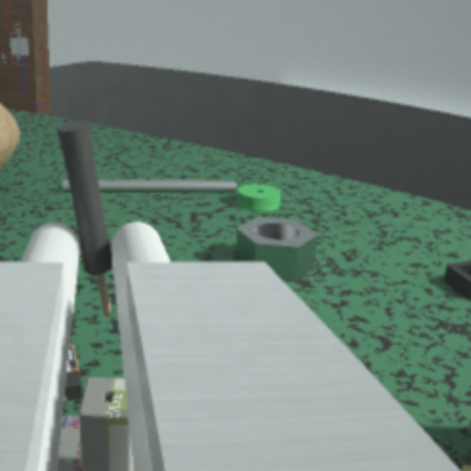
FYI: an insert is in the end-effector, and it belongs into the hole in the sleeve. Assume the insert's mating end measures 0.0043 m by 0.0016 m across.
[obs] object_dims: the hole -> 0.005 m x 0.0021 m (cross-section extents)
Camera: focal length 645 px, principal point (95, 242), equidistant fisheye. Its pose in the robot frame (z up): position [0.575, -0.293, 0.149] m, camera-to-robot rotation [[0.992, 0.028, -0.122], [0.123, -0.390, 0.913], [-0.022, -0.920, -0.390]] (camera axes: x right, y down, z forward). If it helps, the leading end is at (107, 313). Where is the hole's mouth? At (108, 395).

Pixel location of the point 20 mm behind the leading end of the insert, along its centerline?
(92, 232)
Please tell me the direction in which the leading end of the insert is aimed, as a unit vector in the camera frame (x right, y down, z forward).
[0.17, 0.92, 0.36]
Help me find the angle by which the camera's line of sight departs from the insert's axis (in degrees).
62°
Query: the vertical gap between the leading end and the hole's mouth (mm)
20 mm
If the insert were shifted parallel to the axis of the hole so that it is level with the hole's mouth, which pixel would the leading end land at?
(108, 385)
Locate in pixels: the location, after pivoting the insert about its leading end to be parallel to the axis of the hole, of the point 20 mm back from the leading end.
(106, 232)
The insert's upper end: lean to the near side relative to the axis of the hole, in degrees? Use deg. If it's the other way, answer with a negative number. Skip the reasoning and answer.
-1
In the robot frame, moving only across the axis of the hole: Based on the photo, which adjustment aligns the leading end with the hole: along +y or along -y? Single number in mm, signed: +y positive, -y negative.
-4
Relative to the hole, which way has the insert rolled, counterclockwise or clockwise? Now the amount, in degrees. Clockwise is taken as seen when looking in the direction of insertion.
Unclear from this view: probably between 9° clockwise and 33° counterclockwise. I'd look again from closer, or from another side.
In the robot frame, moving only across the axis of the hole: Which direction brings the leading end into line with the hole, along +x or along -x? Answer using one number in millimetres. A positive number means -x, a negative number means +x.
0
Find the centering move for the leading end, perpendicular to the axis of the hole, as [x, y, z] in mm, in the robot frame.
[0.4, -4.0, 0.0]
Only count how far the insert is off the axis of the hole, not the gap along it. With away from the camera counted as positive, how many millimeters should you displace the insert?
-4 mm
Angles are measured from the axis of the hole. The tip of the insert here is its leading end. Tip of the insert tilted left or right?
Right
